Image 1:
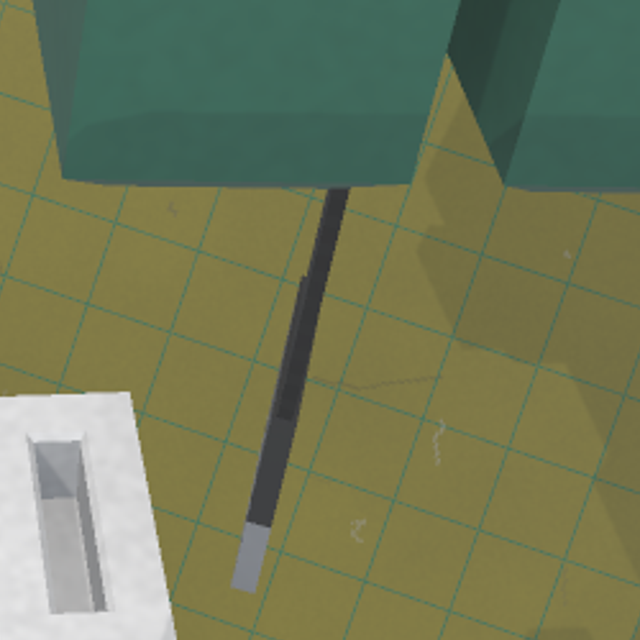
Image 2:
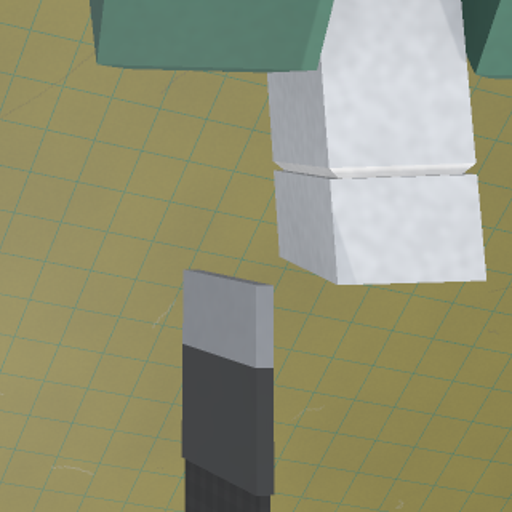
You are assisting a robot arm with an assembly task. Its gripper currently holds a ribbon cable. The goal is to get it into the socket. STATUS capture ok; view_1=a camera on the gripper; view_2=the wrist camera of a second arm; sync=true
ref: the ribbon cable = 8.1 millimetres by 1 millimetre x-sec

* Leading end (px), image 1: (258, 515)
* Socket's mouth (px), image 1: (69, 518)
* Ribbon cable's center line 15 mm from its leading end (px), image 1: (322, 251)
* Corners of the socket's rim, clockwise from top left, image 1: (33, 437), (80, 435), (107, 606), (56, 607)
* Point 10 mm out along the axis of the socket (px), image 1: (77, 346)
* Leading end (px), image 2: (225, 276)
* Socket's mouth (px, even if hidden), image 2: (372, 267)
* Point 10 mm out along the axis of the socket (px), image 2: (387, 464)
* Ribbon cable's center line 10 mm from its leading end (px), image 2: (225, 475)
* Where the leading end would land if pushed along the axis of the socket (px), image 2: (225, 272)
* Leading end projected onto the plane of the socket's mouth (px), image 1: (257, 519)
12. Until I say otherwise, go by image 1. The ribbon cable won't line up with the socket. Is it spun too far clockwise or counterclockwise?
It's spun 20° too far clockwise.
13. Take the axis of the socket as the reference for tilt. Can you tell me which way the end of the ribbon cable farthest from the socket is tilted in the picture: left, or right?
Right
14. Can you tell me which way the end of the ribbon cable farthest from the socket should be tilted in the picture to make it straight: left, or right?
Left
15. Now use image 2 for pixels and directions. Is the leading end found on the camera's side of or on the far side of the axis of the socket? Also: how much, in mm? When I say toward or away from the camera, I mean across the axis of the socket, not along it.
Camera's side, 2.0 mm
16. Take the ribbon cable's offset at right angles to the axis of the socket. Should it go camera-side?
No.
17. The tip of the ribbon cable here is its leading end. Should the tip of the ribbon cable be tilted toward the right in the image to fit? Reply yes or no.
no
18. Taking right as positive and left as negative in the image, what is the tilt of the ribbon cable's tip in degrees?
4°
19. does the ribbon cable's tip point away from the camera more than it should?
yes
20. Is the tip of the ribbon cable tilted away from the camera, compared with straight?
Yes
